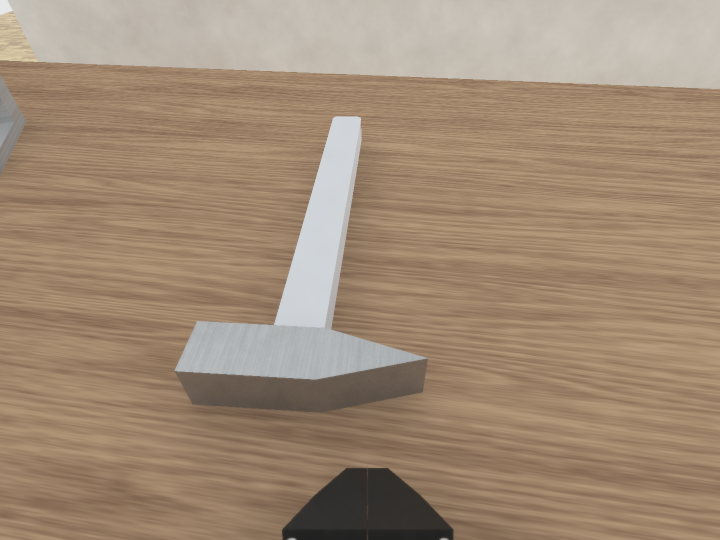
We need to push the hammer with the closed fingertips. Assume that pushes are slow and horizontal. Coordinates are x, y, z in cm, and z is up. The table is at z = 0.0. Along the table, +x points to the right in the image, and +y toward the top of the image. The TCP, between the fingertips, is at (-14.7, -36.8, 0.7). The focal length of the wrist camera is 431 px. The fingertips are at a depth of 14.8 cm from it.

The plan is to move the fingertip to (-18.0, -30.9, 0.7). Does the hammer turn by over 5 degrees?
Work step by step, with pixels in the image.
The push goes from (367, 479) to (289, 341).
In the image, it goes mostly up.
The center of mass is at (293, 338). Projected to the push's height, it's at (294, 344).
The push's line passes through the center of mass.
Pushing up, through the center of mass, slides it with almost no turn.
Answer: No

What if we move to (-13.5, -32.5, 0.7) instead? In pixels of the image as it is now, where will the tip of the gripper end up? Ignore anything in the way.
(393, 371)
